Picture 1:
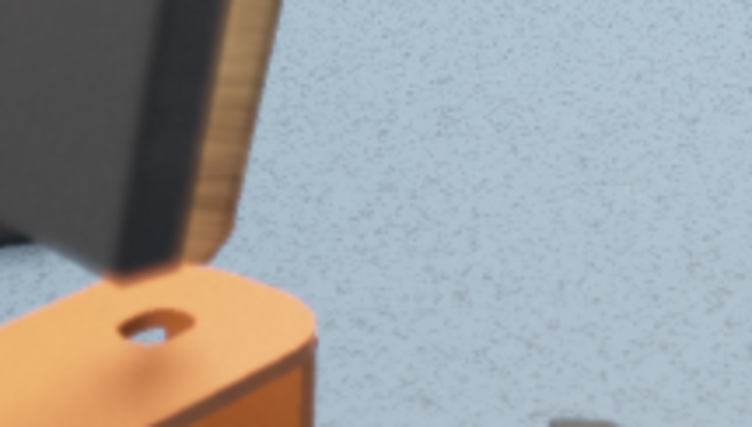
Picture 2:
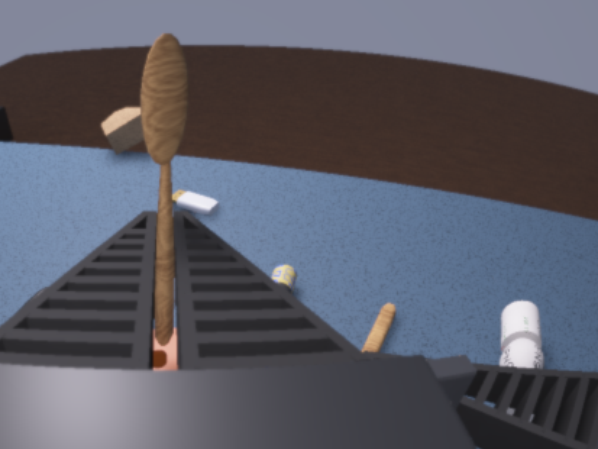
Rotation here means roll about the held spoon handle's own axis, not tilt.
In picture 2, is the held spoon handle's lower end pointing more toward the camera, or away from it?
Away

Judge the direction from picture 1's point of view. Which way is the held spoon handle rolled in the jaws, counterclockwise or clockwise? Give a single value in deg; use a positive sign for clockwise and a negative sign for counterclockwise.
+30

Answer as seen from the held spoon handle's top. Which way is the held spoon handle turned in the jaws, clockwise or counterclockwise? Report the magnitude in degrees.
Clockwise, 30 degrees

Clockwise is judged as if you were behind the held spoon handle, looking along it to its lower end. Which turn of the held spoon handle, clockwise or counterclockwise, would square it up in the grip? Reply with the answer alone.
Counterclockwise

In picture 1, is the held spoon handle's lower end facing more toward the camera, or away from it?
Away

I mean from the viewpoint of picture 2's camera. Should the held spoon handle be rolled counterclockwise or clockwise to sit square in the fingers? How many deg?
Counterclockwise, 30 degrees
